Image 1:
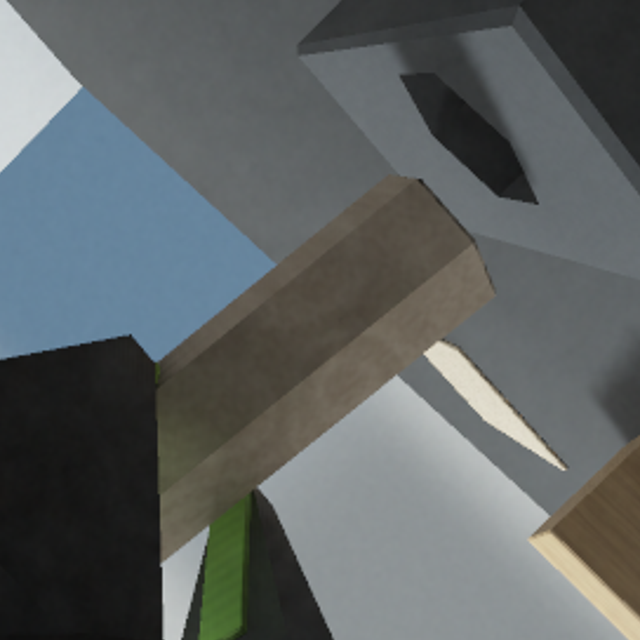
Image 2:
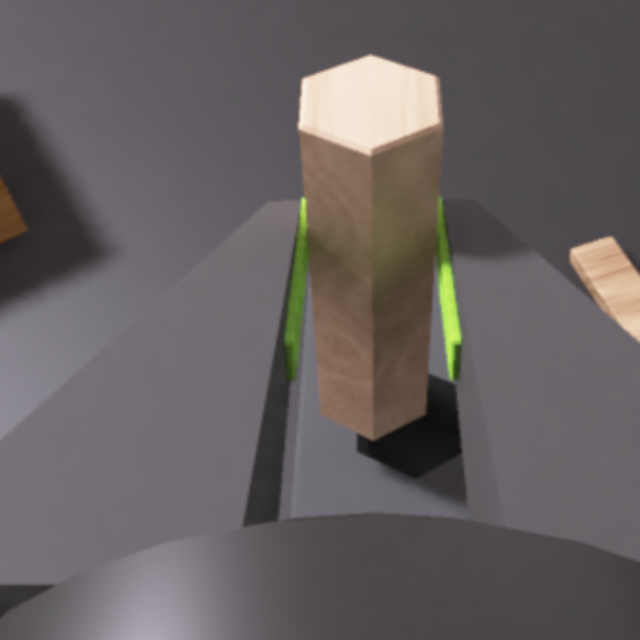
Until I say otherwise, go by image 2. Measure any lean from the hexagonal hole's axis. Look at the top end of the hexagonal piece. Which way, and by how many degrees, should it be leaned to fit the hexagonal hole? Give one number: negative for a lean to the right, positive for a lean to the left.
+6°

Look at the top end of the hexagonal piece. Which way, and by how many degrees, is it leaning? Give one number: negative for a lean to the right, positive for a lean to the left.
-6°

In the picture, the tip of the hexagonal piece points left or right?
left

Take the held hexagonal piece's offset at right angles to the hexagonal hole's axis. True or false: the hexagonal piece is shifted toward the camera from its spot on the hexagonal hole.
False

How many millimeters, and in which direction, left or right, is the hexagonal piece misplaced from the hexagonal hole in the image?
6 mm, left
